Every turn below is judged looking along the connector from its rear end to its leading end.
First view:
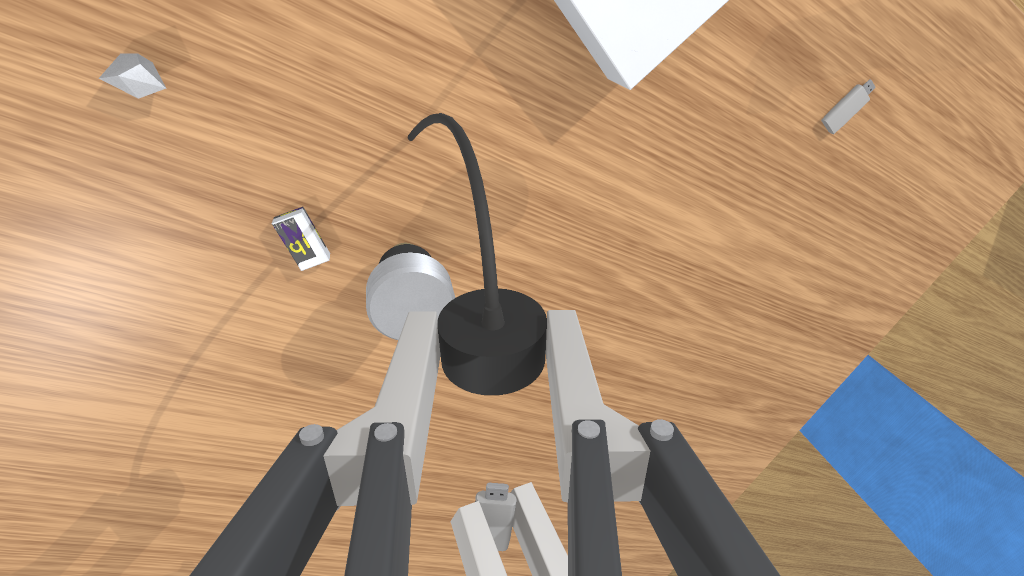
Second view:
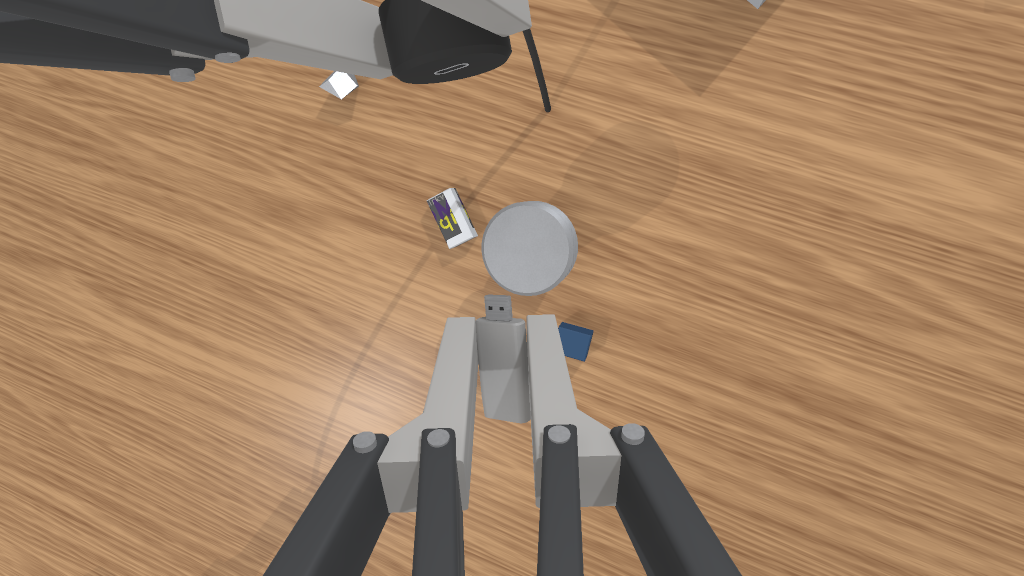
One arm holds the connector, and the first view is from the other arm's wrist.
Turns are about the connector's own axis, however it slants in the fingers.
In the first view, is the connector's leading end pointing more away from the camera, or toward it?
Toward

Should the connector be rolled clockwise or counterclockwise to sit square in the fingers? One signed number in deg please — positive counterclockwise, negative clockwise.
-29
